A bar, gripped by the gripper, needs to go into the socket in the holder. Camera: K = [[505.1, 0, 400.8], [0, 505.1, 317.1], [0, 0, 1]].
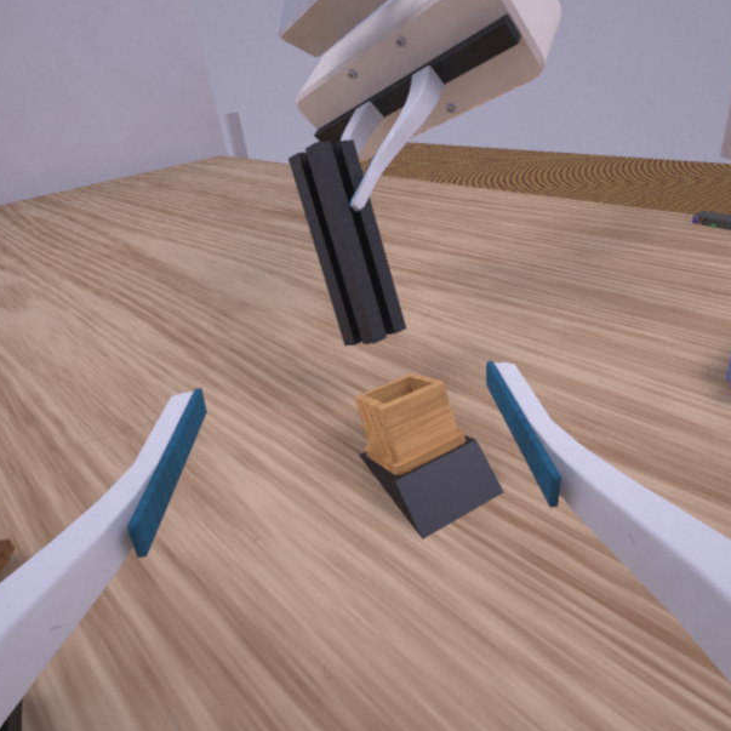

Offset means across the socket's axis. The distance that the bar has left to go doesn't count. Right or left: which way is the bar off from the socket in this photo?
It's off to the left.
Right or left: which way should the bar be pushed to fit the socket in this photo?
It should be pushed to the right.
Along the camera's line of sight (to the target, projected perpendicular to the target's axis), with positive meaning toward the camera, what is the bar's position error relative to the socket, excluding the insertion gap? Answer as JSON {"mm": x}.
{"mm": -32.8}
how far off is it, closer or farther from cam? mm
farther, 32.8 mm
